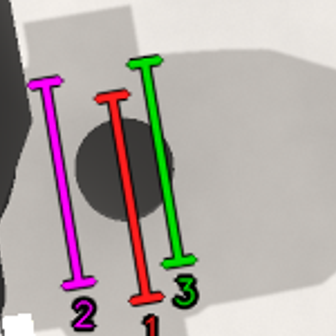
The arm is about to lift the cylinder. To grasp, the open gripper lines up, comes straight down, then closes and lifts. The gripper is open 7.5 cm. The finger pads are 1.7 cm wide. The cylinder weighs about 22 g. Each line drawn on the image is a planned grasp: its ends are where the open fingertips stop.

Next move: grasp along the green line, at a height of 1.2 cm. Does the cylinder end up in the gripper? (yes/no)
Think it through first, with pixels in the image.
Open fingertips: (144, 62) and (179, 261)
Way in: clear.
The fingers overlap it by 1.3 cm from their tips.
Width at the pads: 3.3 cm
Once gripped, the pads press on it about 15° from head-on.
Weight: about 22 g
Center of mass: (124, 170), 1.2 cm horizontally from the middle of where it's gripped
The pads can hold that.
Answer: yes
